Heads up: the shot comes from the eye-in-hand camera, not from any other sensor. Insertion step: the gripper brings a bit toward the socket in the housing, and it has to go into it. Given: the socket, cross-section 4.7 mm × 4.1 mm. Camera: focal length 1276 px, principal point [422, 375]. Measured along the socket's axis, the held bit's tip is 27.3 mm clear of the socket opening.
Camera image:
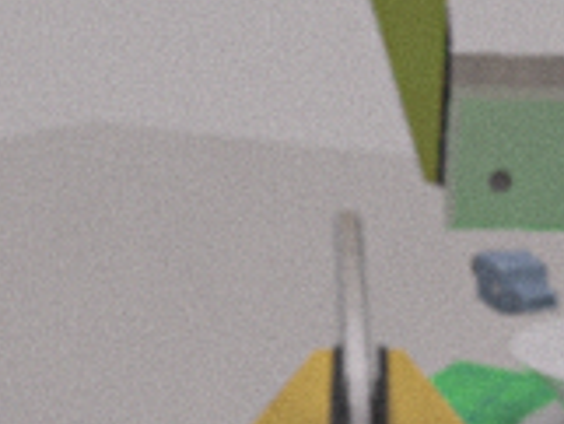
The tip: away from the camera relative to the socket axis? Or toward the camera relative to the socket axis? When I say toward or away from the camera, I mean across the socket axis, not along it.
Toward

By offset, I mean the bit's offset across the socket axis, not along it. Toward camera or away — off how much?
9.7 mm toward the camera.

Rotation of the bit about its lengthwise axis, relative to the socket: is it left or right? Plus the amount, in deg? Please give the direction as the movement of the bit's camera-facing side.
Hard to tell from this view: somewhere between 15° left and 20° right. A closer look or another angle would help.

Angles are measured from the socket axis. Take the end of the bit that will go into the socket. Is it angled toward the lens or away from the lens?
Toward the lens

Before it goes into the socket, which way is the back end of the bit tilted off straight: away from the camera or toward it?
The back end is tilted 15° away from the camera.

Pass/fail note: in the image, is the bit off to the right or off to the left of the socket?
Off to the left

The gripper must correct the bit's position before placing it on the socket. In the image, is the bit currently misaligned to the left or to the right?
To the left

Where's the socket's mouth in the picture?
[500, 181]

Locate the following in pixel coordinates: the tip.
[347, 218]

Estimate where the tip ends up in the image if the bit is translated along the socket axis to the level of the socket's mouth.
[350, 139]

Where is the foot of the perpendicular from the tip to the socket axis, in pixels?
[514, 264]

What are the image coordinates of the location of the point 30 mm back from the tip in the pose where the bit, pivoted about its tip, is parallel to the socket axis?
[342, 332]
